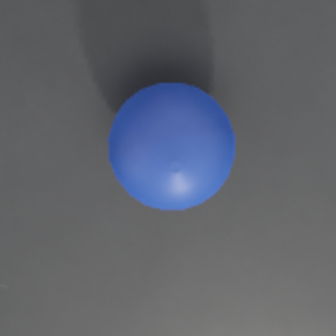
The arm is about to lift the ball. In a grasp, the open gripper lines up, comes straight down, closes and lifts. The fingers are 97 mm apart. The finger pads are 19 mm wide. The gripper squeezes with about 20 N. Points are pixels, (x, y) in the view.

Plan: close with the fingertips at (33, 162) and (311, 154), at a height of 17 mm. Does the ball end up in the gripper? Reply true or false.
true
